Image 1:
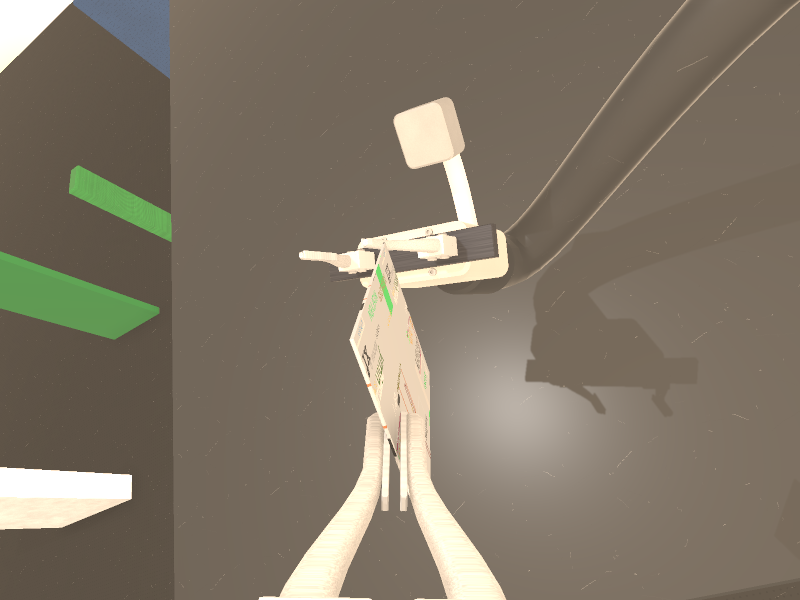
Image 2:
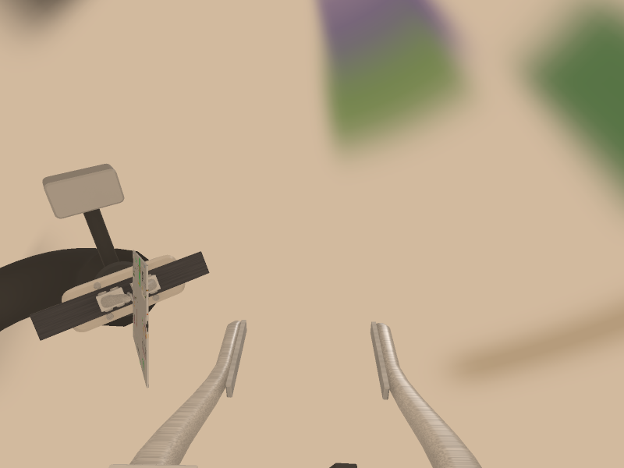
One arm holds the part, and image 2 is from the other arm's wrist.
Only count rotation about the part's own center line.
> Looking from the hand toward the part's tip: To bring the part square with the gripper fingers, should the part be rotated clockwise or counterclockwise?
Clockwise

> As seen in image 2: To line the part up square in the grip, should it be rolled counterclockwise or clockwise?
Counterclockwise

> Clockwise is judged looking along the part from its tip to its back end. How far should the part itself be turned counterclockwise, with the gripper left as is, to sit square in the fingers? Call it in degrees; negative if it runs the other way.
18.9

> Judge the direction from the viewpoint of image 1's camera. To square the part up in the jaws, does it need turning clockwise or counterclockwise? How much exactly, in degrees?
18.9° clockwise
